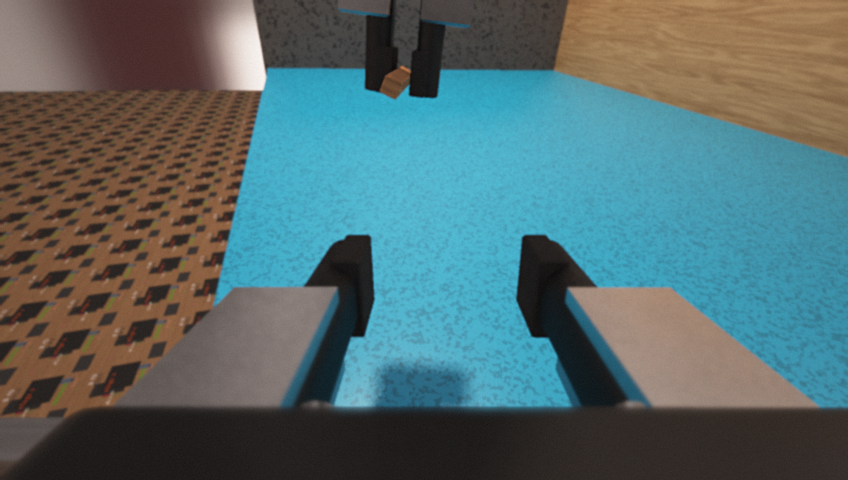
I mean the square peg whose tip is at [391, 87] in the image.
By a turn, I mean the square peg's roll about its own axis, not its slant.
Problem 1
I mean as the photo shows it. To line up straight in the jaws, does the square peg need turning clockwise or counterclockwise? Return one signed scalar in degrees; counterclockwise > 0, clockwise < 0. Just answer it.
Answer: 19
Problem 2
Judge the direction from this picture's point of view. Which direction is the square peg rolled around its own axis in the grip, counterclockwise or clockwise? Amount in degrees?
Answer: clockwise, 19 degrees
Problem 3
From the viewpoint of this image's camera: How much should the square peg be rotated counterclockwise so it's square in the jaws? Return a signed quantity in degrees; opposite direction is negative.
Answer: 19
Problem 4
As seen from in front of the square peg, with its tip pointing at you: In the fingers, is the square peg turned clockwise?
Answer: yes
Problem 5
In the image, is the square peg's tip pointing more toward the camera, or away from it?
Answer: toward
